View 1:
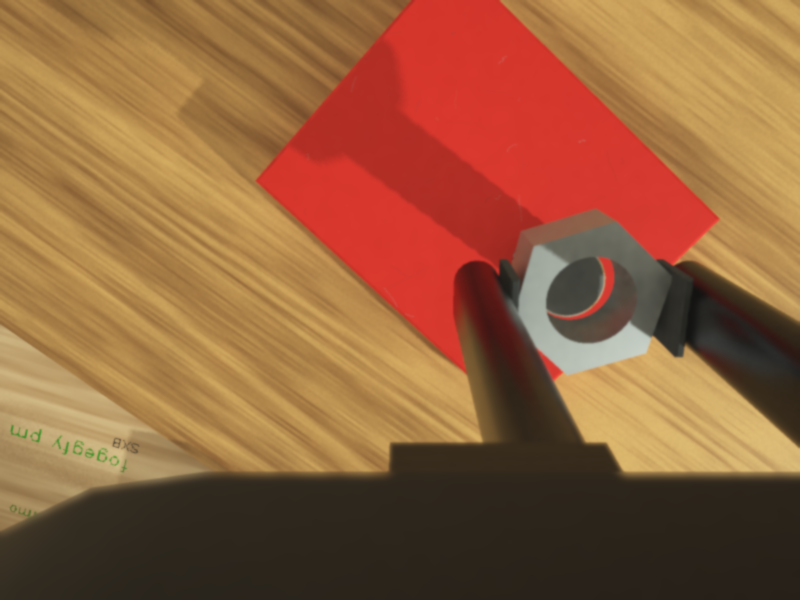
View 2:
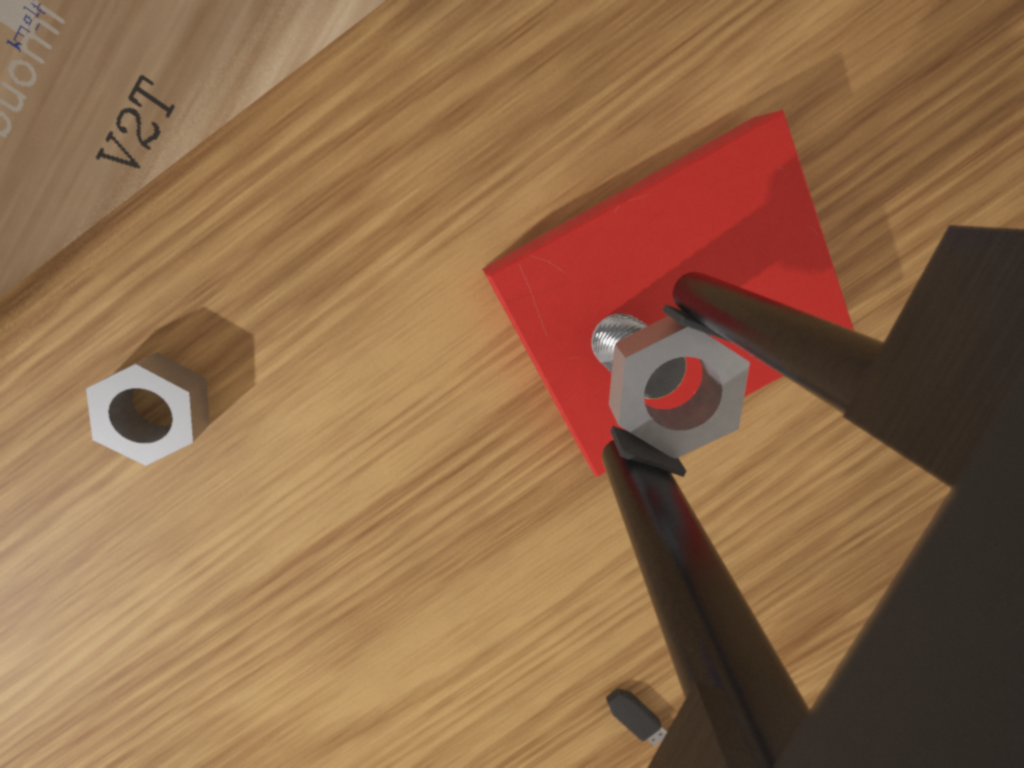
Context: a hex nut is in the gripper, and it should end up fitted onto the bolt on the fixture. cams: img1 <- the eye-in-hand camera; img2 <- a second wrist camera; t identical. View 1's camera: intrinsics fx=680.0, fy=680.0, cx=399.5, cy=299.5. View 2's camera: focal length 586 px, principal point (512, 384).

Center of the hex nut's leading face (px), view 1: (572, 280)
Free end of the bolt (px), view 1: (568, 280)
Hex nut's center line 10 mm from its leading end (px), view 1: (586, 295)
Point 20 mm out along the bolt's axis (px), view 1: (590, 297)
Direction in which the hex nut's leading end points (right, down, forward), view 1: [0.00, -0.30, 0.95]
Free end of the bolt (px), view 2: (656, 369)
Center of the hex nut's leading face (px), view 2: (666, 375)
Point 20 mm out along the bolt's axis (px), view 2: (691, 395)
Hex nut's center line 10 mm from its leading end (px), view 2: (678, 389)
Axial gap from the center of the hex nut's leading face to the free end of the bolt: 4.6 mm
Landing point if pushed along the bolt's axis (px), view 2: (659, 370)
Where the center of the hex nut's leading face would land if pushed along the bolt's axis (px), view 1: (568, 277)
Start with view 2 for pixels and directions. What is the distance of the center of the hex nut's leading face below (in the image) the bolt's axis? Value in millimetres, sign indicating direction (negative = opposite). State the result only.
+0.3
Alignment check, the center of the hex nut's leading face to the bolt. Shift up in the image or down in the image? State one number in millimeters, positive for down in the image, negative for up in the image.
-0.3
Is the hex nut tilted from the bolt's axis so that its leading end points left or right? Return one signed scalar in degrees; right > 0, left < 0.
+8
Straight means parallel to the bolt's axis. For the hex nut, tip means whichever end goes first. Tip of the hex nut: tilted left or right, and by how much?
Right by 8°
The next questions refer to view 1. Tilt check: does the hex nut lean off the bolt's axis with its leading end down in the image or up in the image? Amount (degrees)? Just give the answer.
Up, 7°
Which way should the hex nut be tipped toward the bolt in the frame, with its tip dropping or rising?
dropping
